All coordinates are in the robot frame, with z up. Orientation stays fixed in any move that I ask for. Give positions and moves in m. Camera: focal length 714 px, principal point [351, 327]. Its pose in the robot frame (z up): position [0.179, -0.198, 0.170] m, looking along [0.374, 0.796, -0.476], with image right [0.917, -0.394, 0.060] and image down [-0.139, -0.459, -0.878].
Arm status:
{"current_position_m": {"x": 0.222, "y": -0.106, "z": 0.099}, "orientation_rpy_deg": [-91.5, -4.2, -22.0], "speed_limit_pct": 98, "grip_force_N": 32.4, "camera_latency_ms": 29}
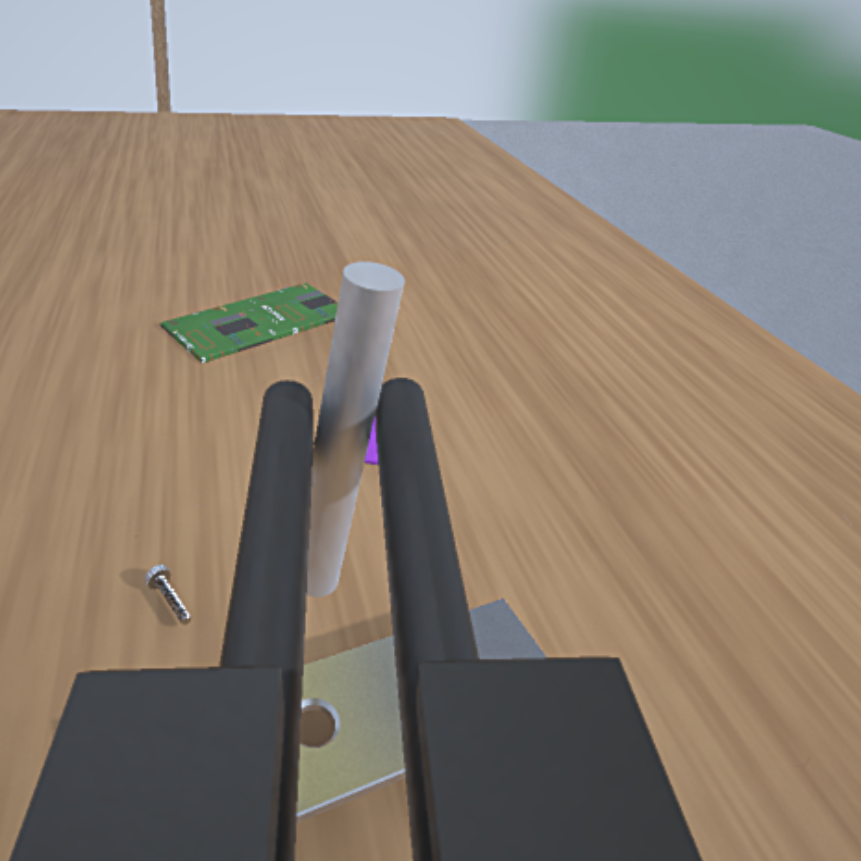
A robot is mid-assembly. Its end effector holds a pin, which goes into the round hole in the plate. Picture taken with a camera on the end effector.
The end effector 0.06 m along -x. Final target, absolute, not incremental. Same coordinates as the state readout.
{"x": 0.162, "y": -0.106, "z": 0.099}

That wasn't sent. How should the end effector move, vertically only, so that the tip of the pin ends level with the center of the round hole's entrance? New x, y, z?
{"x": 0.222, "y": -0.106, "z": 0.054}
